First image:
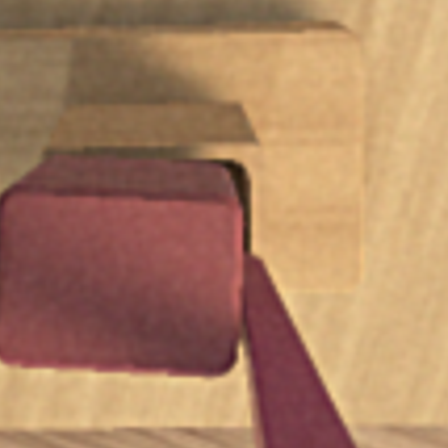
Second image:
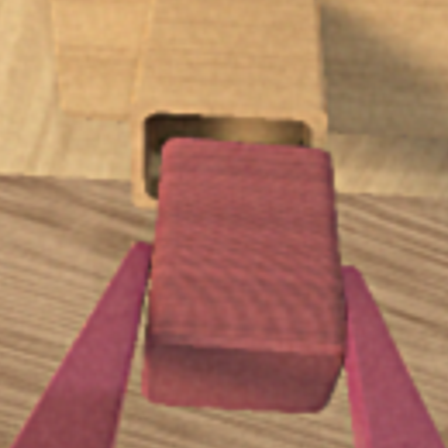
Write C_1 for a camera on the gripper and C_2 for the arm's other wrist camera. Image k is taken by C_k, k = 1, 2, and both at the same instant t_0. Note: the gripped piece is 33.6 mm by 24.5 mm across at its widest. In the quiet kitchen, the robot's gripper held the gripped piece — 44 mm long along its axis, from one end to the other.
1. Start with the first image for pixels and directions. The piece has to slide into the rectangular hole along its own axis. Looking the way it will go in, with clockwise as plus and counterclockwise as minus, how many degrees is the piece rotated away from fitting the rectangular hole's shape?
+3.6°

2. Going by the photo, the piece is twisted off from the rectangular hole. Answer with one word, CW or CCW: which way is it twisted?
CW

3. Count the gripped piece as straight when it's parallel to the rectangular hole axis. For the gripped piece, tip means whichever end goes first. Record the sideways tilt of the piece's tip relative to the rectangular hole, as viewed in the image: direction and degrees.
Right, 1.9°

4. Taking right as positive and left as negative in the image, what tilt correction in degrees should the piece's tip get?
-1.9°

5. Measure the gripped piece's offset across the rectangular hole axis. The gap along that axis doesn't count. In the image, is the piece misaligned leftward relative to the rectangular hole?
Yes

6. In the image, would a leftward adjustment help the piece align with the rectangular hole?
No

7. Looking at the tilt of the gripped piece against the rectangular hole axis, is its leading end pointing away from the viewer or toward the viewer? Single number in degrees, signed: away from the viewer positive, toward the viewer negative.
+6.7

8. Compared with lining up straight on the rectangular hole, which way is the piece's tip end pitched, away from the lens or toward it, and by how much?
Away from the lens, 6.7°
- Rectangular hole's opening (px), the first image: (153, 230)
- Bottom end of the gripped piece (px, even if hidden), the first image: (131, 229)
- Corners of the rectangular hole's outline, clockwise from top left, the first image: (54, 162), (250, 158), (253, 298), (59, 302)
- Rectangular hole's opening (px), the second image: (226, 162)
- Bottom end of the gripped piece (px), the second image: (243, 177)
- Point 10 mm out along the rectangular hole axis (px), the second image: (223, 197)
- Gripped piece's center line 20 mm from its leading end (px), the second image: (242, 261)
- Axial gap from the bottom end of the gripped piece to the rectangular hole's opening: 3 mm
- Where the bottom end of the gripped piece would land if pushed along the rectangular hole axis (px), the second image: (243, 167)
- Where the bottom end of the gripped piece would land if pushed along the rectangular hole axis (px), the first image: (132, 224)

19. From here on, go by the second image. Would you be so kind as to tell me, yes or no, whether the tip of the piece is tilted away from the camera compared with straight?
No

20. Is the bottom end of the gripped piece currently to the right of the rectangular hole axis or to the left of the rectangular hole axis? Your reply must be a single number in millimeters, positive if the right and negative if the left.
+4

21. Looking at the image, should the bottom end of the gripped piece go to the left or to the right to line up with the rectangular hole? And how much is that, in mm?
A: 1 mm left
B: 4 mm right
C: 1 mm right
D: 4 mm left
D
